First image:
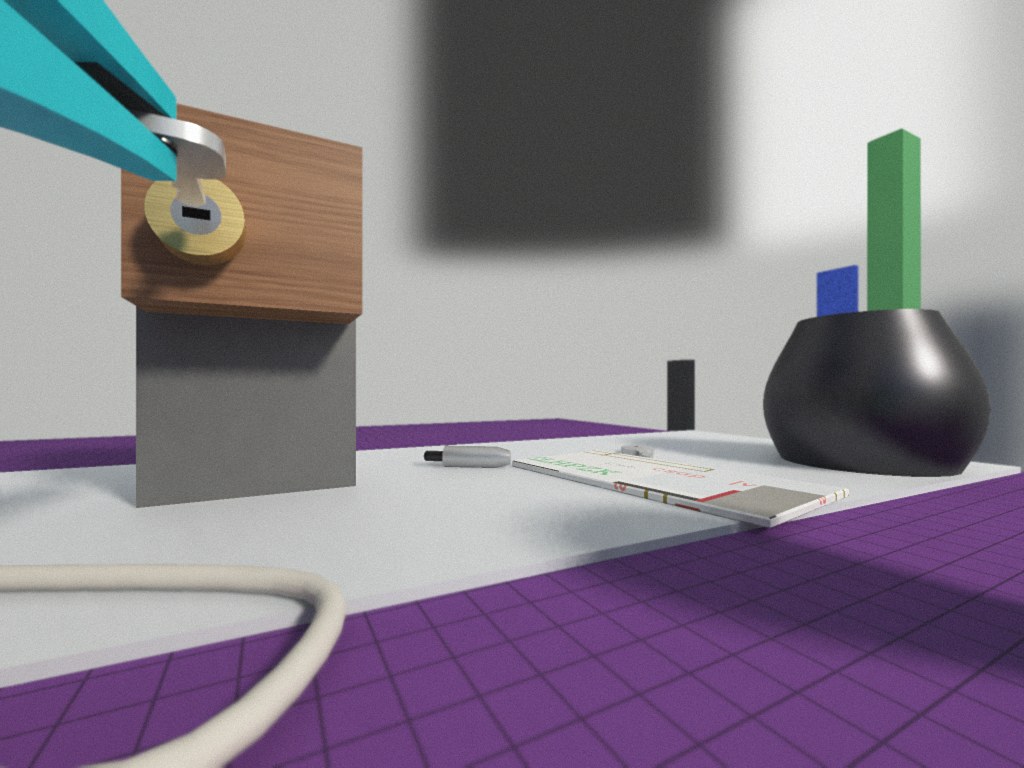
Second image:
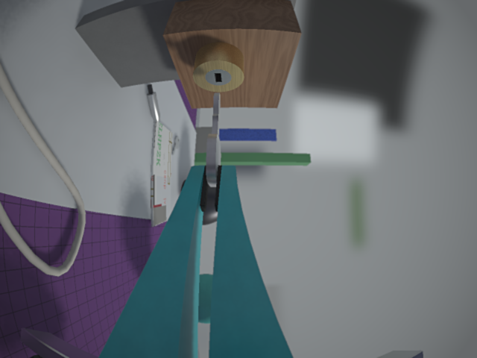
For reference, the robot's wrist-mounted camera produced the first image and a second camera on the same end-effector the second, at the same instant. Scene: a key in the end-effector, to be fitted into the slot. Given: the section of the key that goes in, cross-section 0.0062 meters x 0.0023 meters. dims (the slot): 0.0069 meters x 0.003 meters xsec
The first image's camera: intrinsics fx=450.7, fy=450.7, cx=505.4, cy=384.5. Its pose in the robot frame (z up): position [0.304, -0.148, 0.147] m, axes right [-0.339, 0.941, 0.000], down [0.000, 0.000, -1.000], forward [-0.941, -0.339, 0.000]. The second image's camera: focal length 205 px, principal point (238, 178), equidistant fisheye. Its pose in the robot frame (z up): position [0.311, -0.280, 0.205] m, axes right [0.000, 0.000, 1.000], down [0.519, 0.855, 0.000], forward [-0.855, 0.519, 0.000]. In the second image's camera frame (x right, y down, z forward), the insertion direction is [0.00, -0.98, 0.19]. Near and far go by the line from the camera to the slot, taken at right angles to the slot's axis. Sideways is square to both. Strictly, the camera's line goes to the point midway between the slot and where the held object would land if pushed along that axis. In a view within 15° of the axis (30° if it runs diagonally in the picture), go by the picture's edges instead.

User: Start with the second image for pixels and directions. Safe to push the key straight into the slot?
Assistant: Yes. It's lined up and straight, so slide it straight in.
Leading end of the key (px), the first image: (192, 201)
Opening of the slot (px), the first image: (196, 213)
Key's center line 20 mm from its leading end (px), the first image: (180, 170)
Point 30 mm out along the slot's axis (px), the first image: (177, 169)
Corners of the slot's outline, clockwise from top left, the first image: (181, 205), (210, 210), (210, 220), (181, 216)
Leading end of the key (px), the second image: (217, 94)
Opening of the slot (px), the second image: (218, 77)
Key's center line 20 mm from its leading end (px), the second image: (215, 134)
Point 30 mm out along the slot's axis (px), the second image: (215, 135)
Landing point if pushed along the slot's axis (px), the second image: (218, 78)
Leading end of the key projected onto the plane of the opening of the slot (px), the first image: (197, 213)
